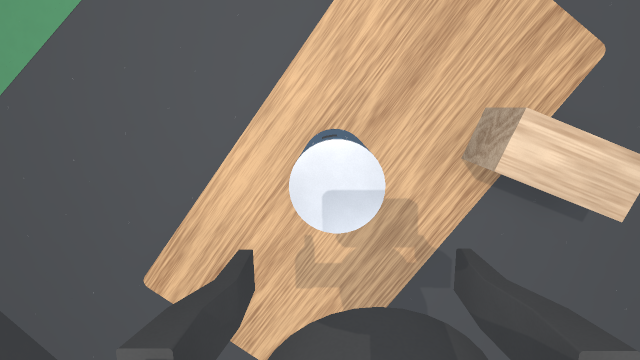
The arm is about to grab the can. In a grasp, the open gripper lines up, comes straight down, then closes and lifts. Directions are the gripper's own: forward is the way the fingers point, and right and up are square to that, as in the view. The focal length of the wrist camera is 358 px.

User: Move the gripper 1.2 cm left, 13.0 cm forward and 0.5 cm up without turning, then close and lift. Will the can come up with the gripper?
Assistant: Yes

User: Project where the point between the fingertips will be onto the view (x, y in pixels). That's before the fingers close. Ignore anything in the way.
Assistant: (328, 191)

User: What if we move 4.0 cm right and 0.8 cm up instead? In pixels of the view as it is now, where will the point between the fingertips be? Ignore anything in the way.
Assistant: (444, 253)

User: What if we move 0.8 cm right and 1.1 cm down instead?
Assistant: (372, 292)

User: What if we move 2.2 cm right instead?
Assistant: (403, 270)

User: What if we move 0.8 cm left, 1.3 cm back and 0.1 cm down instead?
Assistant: (336, 286)

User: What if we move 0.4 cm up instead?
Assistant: (353, 261)

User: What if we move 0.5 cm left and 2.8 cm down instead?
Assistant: (342, 325)

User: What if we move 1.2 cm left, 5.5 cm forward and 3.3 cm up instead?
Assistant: (326, 176)
